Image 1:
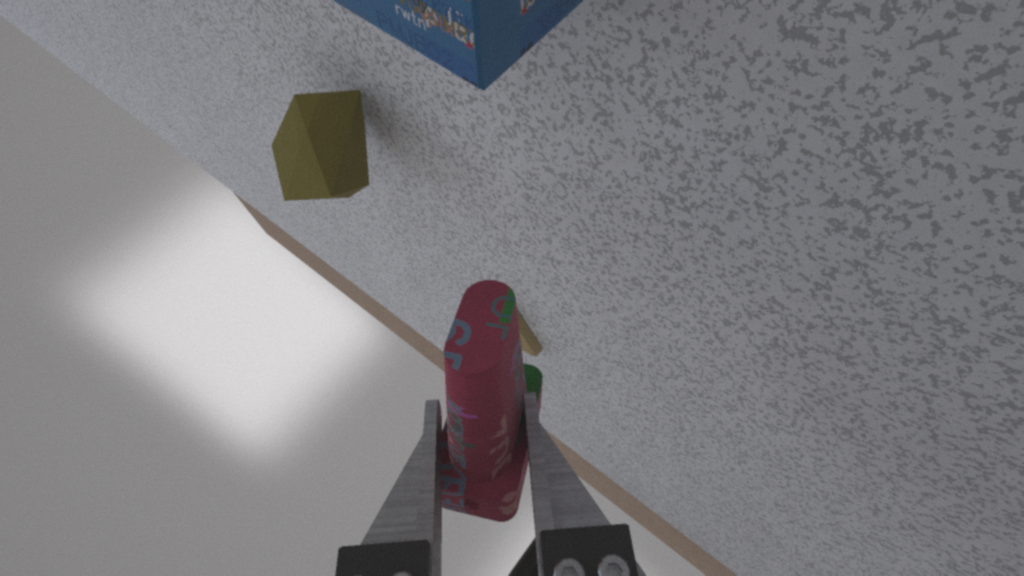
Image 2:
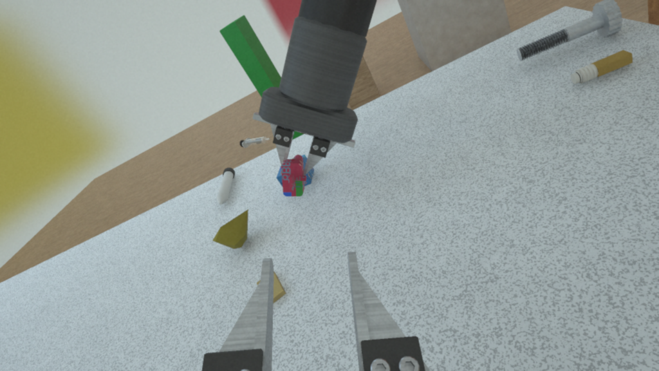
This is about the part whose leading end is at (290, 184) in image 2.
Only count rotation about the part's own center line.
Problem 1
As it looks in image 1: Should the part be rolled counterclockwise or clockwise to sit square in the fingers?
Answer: counterclockwise
